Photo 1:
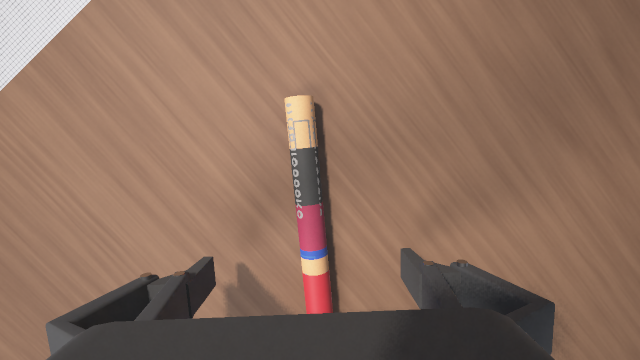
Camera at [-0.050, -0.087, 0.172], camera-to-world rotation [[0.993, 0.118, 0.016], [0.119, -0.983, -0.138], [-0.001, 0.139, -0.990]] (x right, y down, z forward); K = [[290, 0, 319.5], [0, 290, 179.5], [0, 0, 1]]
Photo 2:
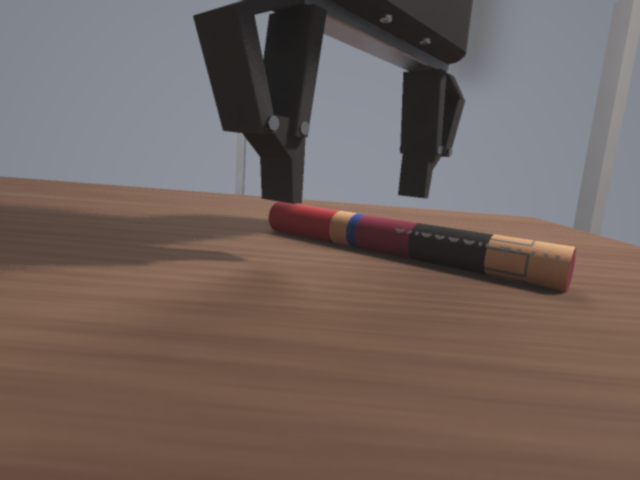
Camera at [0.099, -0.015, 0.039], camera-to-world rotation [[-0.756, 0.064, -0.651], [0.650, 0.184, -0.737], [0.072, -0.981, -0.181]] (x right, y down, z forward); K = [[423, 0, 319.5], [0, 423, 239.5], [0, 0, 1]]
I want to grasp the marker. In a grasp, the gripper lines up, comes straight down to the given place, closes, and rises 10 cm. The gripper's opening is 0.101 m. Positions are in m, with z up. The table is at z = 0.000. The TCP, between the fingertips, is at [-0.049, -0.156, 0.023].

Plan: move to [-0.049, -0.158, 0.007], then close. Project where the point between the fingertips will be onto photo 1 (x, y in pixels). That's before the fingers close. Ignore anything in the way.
[307, 259]

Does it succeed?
Yes
